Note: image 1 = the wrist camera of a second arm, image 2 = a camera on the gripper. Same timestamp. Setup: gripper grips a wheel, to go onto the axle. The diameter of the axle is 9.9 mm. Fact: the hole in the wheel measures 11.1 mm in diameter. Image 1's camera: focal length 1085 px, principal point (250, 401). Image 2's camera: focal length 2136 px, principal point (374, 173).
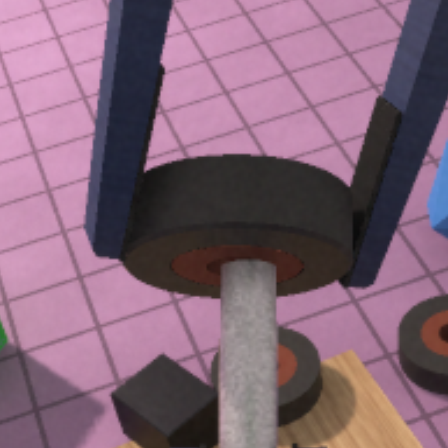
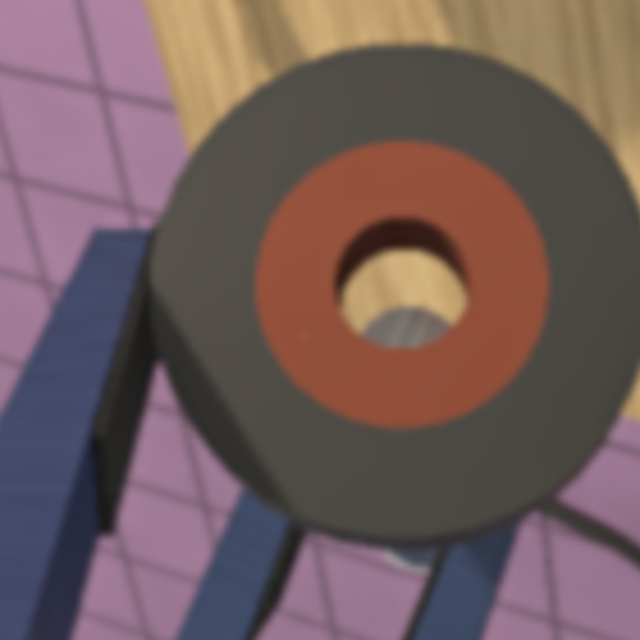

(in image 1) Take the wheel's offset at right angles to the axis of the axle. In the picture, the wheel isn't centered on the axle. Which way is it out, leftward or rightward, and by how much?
Leftward, 2 mm
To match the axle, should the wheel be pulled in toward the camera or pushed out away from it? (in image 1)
Pulled in
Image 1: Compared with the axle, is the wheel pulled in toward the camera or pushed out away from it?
Pushed out
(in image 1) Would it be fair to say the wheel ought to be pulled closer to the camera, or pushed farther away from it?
pulled
